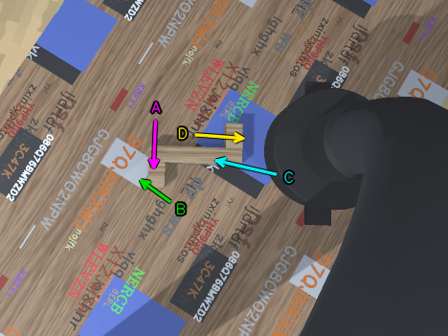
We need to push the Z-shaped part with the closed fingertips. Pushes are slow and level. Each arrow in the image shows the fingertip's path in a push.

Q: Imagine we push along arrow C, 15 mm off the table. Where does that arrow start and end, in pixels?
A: From (275, 174) to (216, 160)

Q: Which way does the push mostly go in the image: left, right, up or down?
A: left

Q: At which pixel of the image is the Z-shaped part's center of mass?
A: (195, 155)

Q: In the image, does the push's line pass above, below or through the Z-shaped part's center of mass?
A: Through it

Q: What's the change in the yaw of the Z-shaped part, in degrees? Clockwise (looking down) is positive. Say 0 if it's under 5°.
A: 0
